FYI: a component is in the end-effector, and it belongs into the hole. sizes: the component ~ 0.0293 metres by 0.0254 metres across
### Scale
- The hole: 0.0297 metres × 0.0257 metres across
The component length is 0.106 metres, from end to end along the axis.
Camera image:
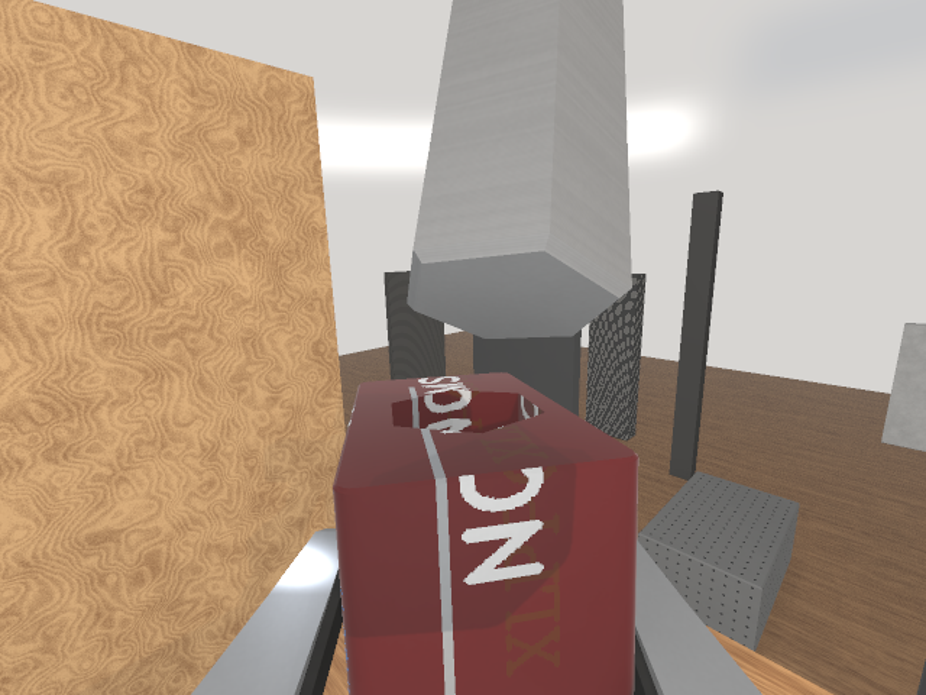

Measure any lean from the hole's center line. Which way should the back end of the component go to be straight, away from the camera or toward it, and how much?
Toward the camera, 27 degrees.
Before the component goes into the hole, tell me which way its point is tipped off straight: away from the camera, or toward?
Toward
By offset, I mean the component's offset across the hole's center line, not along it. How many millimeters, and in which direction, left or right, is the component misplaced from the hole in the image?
7.1 mm, right
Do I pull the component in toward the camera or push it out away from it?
Push it out away from the camera, 21.3 mm.
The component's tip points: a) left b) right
a
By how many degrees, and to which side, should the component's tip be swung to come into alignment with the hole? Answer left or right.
7 degrees, right
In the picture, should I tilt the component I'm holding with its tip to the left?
No
